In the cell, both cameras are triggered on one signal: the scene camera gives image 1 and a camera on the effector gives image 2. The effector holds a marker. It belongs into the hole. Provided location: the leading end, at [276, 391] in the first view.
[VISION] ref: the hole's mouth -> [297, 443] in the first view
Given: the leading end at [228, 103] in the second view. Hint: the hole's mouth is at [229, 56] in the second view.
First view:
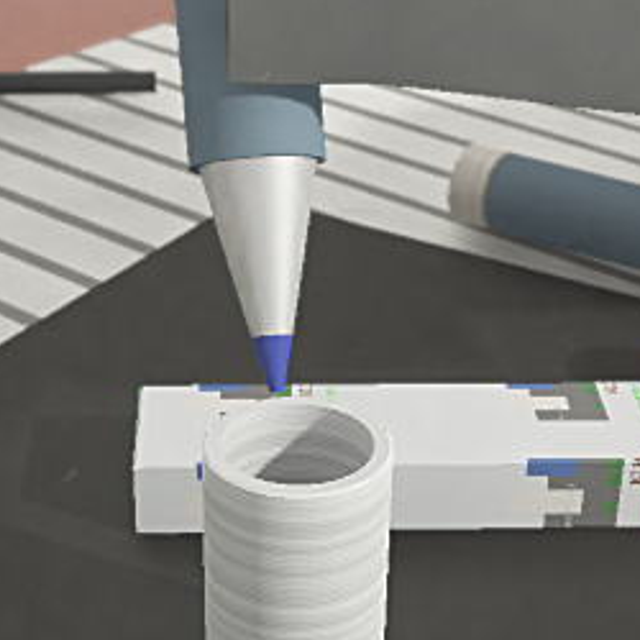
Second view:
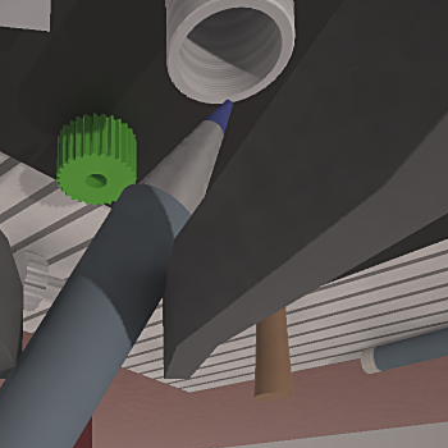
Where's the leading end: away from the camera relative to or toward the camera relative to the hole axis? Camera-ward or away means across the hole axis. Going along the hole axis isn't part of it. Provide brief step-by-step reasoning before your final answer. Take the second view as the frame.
The second view: leading end at [228, 103], hole at [229, 56]
The first view: leading end at [276, 391], hole at [297, 443]
Let g be the gap along the axis, d the offset away from the second view's camera, and s the offset to the right in the second view
s ≈ -0.3 mm
In the second view it looks 8.4 mm out along the axis: 0.72 g + 0.69 d = 8.4
In the first view it looks 6.9 mm out along the axis: 0.85 g - 0.2 d - 0.48 s = 6.9
Solving: g = 8.7 mm, d = 3.1 mm
Answer: away
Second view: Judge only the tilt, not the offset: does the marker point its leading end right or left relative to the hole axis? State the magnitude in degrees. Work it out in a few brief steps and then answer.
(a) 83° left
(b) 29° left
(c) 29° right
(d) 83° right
Leading end at [228, 103]
50 mm back along its center line: [113, 292]
If it were straight, that would be at [234, 321]
The difference has a component of 118.3 px left
At about 4.84 px/mm, that's 118.3 / 4.84 = 24.4 mm
Its rear end leans asin(24.4 / 50) = 29° that way, so its leading end points right
Answer: c
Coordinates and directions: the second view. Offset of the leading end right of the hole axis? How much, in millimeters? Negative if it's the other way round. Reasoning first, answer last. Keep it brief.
Leading end at [228, 103], hole at [229, 56]
Gap along the axis ≈ 8.7 mm
Pushed straight in, it lands at [227, 68]
Its miss has a component of 1.6 px left
Scale that way ≈ 4.79 px/mm
Offset = 1.6 / 4.79 = 0.3 mm
Answer: -0.3
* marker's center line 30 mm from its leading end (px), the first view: [258, 171]
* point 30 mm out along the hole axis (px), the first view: [300, 246]
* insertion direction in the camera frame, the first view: [-0.03, 0.85, 0.53]
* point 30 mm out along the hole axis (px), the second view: [232, 183]
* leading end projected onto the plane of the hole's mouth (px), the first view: [276, 446]
